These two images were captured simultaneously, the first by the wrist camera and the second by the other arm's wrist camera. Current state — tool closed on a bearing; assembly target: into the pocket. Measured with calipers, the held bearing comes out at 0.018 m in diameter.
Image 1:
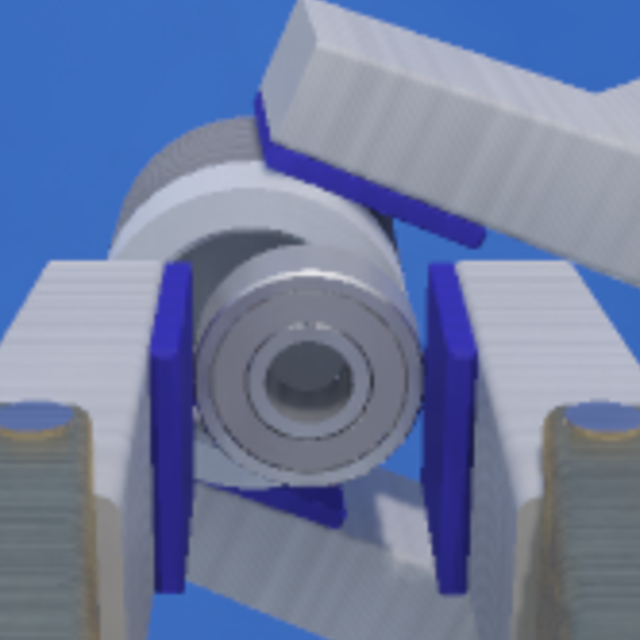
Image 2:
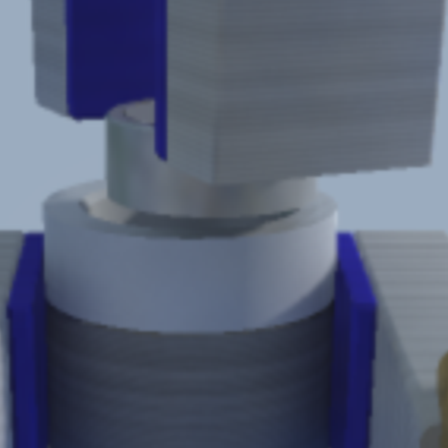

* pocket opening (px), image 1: (251, 342)
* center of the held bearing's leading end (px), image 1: (308, 351)
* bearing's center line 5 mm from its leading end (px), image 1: (308, 373)
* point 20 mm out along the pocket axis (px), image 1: (247, 440)
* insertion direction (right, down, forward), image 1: [0.00, -0.38, 0.92]
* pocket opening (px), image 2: (189, 203)
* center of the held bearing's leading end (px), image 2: (211, 193)
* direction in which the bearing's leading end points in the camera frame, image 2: [0.00, 0.95, 0.31]
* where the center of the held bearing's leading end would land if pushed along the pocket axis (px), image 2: (211, 214)
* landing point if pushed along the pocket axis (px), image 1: (307, 343)
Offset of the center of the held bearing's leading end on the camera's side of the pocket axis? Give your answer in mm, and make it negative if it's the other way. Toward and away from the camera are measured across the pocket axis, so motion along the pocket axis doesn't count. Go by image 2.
4
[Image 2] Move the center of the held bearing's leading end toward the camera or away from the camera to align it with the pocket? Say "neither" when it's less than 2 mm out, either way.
away
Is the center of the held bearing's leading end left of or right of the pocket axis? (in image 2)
right
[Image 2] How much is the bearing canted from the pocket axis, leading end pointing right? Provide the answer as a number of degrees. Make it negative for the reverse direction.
0
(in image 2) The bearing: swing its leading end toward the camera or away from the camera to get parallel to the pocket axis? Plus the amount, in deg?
0°
